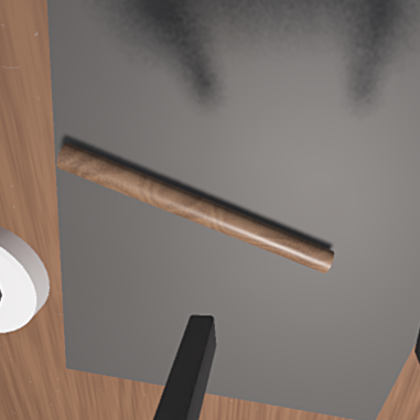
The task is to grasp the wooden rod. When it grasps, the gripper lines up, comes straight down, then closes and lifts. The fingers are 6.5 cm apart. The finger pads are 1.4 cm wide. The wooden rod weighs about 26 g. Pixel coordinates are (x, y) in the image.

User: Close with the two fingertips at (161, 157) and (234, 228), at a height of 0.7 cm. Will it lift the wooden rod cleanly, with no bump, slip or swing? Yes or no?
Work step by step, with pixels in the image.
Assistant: Way in: a finger hits the wooden rod at (237, 231).
Answer: No
